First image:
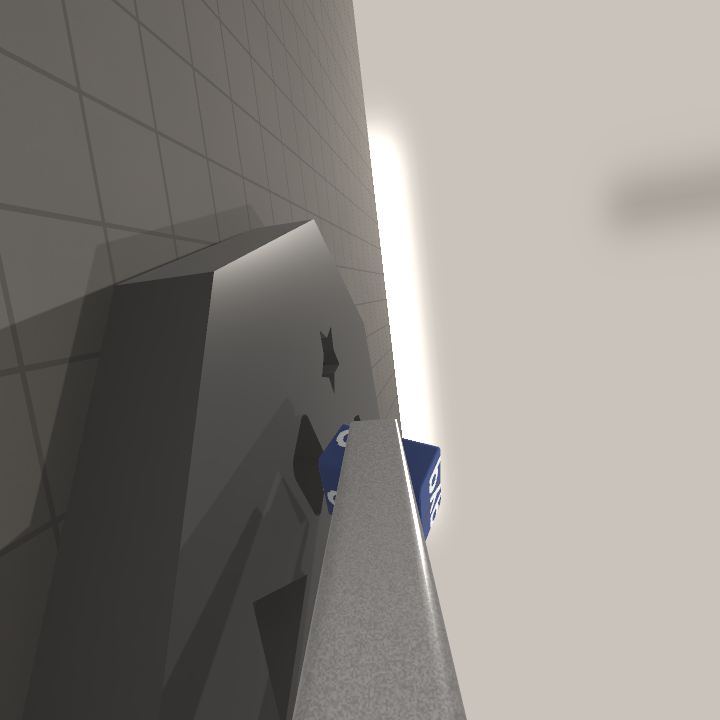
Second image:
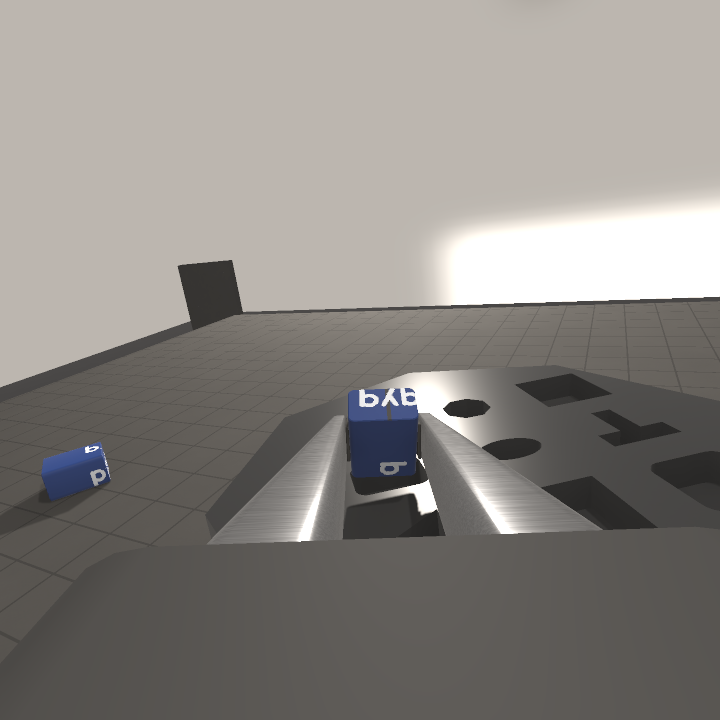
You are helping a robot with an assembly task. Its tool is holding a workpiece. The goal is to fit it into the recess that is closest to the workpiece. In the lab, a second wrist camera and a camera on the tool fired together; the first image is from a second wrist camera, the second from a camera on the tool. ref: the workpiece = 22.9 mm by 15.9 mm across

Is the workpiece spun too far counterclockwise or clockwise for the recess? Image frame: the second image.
Clockwise
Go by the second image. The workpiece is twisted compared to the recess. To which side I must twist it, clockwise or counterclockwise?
Counterclockwise
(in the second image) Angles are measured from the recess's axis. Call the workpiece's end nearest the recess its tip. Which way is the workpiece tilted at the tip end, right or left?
Left
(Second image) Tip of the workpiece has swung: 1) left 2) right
1
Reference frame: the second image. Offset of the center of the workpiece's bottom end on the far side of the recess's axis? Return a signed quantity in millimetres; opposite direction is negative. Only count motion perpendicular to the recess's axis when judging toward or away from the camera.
-3.1
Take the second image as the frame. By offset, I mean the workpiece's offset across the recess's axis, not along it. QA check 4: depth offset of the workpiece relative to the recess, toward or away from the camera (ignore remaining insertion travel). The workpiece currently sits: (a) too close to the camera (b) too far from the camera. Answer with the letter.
a
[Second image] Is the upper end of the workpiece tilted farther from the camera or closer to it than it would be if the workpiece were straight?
closer
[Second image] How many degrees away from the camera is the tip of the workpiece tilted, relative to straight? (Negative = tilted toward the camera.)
19°
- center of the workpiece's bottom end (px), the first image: [336, 469]
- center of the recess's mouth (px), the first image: [311, 465]
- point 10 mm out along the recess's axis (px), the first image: [345, 464]
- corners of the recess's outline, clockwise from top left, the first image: [303, 407], [328, 461], [319, 522], [290, 471]
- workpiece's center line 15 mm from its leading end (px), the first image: [386, 483]
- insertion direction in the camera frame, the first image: [-0.98, 0.09, 0.20]
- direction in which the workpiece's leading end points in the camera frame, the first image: [-0.90, -0.17, 0.40]
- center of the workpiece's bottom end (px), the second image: [382, 460]
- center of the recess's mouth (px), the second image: [388, 474]
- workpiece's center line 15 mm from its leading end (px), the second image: [382, 430]
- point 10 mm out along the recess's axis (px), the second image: [385, 451]
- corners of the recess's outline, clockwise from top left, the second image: [348, 469], [415, 454], [432, 481], [357, 497]
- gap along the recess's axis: 8.2 mm
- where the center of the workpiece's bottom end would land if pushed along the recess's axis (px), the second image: [385, 479]
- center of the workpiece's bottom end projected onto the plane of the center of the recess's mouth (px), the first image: [308, 470]
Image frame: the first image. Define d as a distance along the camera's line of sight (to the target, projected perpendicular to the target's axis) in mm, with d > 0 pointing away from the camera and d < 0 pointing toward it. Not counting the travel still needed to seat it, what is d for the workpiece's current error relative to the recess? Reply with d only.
-3.2
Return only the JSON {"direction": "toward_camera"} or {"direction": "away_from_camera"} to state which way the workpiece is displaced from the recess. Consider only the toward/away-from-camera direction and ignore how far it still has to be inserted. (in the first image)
{"direction": "toward_camera"}
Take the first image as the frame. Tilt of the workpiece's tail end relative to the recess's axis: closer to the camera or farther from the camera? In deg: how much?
9° closer
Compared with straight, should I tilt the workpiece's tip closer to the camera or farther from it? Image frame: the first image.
Closer to the camera.
